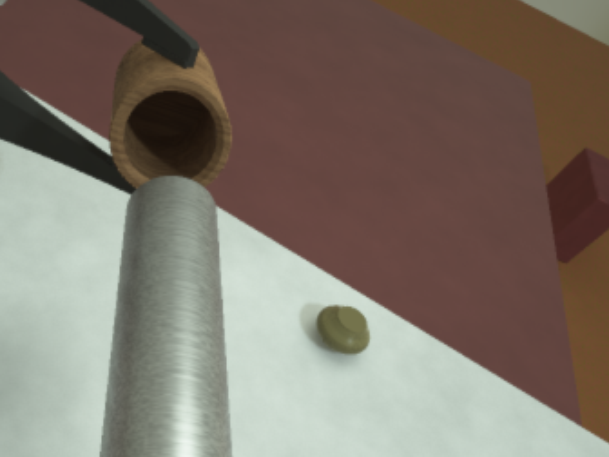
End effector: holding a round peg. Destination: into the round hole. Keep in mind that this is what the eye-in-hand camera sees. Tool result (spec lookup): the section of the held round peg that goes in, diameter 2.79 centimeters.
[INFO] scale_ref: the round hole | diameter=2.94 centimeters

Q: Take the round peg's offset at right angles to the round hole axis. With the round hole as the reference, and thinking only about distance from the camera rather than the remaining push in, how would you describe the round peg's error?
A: Further from the camera than the target
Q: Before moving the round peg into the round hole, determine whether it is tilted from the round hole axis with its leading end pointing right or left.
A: Right
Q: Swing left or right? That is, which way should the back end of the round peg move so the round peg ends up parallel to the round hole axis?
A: Right
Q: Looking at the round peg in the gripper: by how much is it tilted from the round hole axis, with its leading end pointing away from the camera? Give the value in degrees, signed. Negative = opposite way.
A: -8.4
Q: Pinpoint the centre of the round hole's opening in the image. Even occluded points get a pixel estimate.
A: (170, 142)
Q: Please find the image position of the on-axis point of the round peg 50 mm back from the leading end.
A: (169, 331)
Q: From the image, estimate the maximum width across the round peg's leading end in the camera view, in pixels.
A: 77 px
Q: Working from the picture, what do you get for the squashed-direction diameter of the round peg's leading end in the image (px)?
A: 64 px
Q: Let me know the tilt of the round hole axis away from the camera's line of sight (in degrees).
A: 21.0°
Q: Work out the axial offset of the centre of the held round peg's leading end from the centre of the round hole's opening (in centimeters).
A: 1.55 cm
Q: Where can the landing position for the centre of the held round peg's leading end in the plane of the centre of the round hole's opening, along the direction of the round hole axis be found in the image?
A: (169, 189)
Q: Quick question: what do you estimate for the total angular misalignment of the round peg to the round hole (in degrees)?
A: 9.3°
